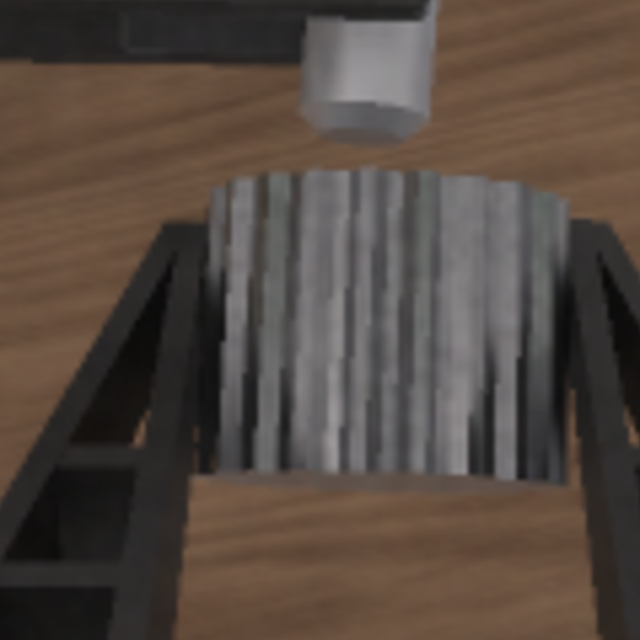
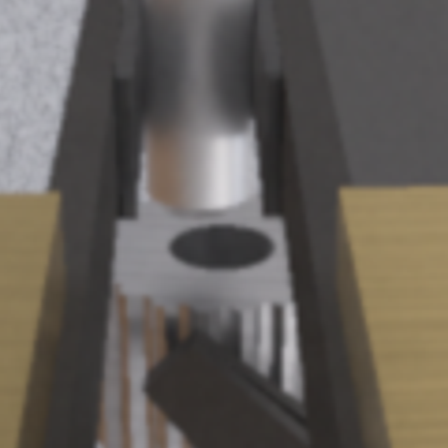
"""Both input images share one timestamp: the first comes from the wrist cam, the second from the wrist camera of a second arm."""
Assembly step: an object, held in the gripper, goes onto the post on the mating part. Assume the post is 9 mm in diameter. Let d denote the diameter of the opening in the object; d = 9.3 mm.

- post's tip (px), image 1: (361, 137)
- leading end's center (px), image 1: (389, 202)
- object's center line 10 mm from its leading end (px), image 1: (384, 355)
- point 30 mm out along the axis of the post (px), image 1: (322, 601)
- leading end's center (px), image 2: (222, 246)
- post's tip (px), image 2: (198, 206)
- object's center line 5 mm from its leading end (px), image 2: (222, 297)
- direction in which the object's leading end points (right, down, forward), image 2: [0.01, -0.97, -0.24]
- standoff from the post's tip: 4.6 mm
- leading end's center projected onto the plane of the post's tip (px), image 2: (222, 197)
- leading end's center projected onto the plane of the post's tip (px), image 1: (394, 135)
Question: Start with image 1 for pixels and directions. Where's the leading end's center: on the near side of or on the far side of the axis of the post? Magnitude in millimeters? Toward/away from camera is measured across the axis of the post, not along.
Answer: near side, 1.8 mm
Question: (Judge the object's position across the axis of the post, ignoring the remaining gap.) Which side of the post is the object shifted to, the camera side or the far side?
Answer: The camera side, 1.8 mm.
